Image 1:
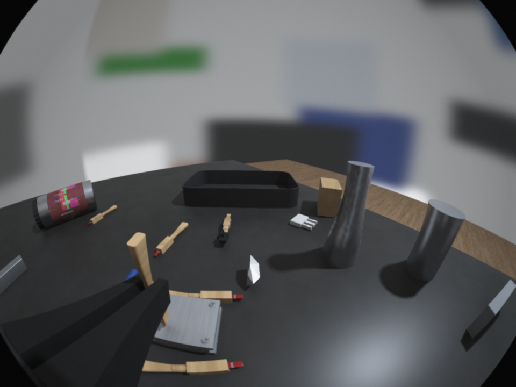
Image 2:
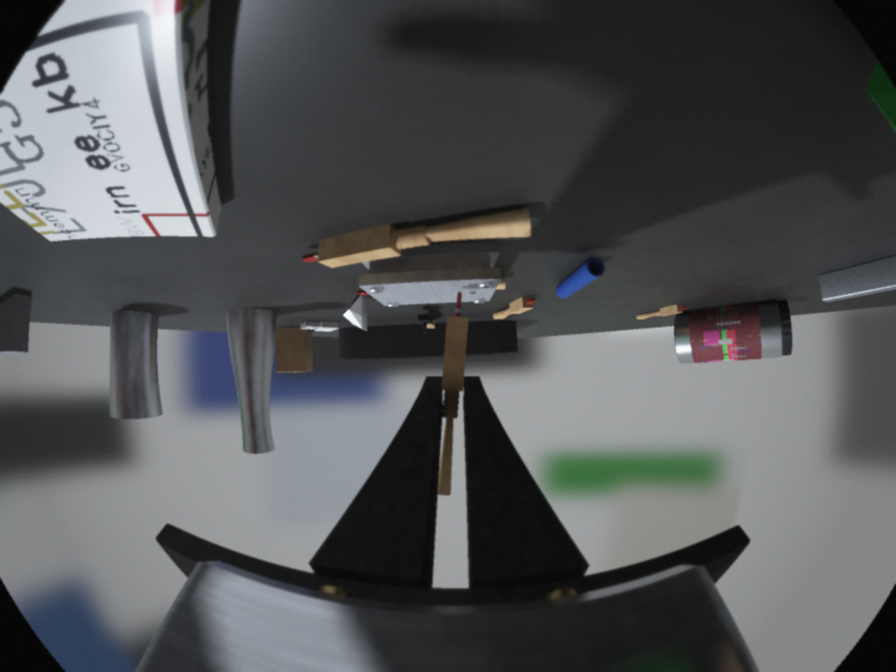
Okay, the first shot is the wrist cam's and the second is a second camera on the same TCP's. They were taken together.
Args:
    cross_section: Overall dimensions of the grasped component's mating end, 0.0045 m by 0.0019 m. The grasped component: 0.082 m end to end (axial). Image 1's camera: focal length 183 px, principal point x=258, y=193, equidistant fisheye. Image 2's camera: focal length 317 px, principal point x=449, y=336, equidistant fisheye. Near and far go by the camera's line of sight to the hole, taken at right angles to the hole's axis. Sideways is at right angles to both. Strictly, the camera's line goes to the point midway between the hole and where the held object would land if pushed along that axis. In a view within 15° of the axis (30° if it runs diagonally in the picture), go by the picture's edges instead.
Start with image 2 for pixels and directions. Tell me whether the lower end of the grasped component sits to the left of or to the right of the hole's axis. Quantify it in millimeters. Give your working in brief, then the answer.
Tip at x=459, y=292, hole at x=472, y=292
Gap along the axis ≈ 2.0 mm
Pushed straight in, it lands at x=459, y=287
Its miss has a component of 13.0 px to the left
Scale that way ≈ 2.39 px/mm
Offset = 13.0 / 2.39 = 5.4 mm
Answer: left, 5.4 mm
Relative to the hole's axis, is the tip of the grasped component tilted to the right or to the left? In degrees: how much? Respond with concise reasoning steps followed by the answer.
Tip at x=459, y=292
50 mm back along its center line: x=449, y=417
If it were straight, that would be at x=464, y=417
The difference has a component of 14.8 px to the left
At about 2.52 px/mm, that's 14.8 / 2.52 = 5.9 mm
Its back end leans asin(5.9 / 50) = 7° that way, so its tip points to the right
Answer: right, 7°
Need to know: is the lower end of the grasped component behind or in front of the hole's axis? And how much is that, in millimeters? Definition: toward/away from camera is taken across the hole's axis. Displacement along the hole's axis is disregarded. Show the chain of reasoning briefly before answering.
Image 2: tip at x=459, y=292, hole at x=472, y=292
Image 1: tip at x=165, y=324, hole at x=163, y=313
Let g be the gap along the axis, d the offset away from image 2's camera, and s the offset to the right in image 2
s ≈ -5.5 mm
In image 2 it looks -0.3 mm out along the axis: 0.98 g + 0.21 d = -0.3
In image 1 it looks -3.4 mm across the axis (right is positive): 0.68 d - 0.74 s = -3.4
Solving: g = 2.0 mm, d = -11.0 mm
Answer: in front, 11.0 mm
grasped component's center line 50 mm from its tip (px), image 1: x=148, y=283
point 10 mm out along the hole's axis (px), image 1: x=159, y=306
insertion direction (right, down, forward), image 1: [-0.03, 0.93, 0.35]
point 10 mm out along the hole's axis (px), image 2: x=473, y=315
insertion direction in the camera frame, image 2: [-0.04, -1.00, 0.07]
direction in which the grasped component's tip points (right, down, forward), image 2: [0.08, -0.99, 0.07]
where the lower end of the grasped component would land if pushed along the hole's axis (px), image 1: x=166, y=325
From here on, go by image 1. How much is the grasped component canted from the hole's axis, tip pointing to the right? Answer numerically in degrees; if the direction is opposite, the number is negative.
-5
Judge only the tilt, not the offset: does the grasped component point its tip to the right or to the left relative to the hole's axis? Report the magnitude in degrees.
left, 5°
